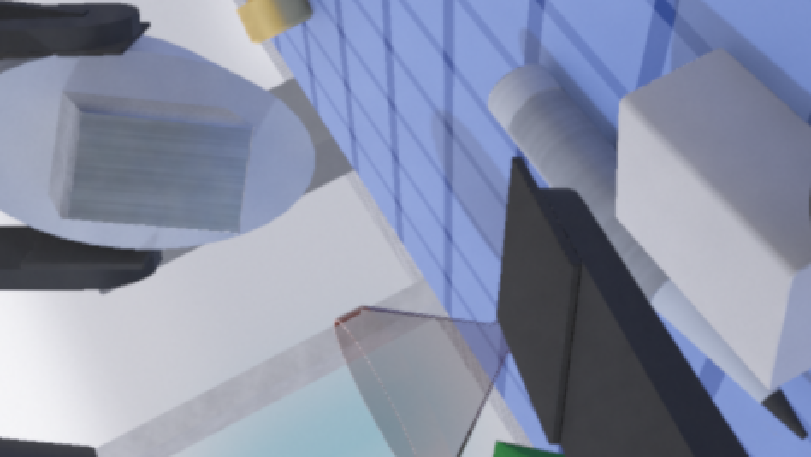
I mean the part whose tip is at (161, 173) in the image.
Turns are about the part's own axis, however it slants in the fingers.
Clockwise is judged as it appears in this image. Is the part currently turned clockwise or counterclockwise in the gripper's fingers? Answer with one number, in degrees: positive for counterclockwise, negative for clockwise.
-14

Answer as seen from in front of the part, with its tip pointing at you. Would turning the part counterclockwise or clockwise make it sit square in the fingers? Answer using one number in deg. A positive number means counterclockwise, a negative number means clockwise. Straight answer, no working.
14

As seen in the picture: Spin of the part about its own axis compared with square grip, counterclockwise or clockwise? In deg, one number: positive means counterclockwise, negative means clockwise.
-14
